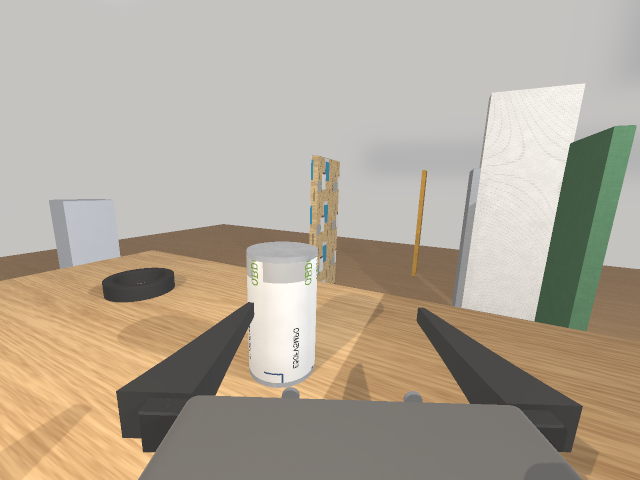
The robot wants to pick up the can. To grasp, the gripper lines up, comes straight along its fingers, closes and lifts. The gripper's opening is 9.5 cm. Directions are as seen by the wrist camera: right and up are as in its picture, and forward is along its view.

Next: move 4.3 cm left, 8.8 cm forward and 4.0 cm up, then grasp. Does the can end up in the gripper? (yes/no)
no
